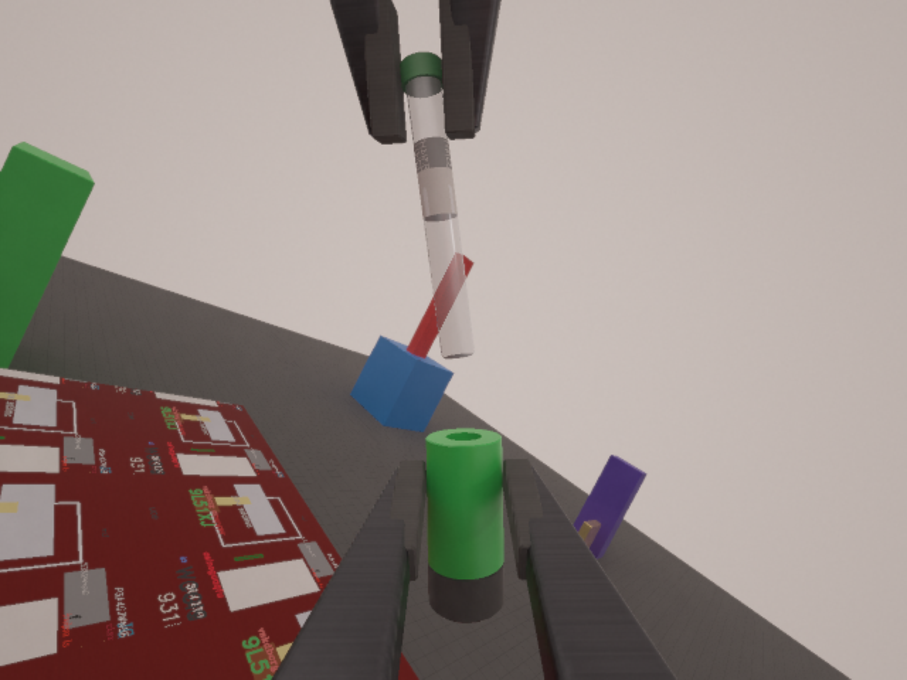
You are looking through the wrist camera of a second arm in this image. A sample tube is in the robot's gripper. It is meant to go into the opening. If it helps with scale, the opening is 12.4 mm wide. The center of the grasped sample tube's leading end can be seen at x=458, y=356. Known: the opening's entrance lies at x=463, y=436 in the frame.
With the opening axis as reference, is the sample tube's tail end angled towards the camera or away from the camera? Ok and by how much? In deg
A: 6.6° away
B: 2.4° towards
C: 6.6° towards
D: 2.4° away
C

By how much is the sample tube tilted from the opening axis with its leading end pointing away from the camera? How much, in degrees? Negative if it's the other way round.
6.6

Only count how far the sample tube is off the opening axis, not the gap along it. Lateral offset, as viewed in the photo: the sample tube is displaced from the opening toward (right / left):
Left

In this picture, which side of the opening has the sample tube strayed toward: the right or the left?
It has strayed toward the left.

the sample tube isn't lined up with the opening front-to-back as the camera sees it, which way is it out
forward, toward the camera

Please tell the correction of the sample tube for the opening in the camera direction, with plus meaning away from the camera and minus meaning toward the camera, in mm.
+6.7 mm

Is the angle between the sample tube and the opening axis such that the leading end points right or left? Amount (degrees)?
Right, 6.3°

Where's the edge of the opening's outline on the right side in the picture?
x=481, y=436

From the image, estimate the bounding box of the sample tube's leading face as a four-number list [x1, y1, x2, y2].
[443, 353, 473, 358]

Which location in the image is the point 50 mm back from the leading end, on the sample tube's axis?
x=438, y=199

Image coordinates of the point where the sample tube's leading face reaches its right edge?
x=473, y=354

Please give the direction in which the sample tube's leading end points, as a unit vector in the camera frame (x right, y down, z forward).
[0.13, 0.99, 0.10]

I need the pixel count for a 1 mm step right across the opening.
2.9

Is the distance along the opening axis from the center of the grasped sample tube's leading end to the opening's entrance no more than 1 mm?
No

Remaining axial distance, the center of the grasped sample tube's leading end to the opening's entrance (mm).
27.7 mm

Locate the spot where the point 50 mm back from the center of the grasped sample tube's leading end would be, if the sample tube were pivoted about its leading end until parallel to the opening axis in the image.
x=455, y=203

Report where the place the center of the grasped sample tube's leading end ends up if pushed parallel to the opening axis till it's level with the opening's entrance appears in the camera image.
x=459, y=441
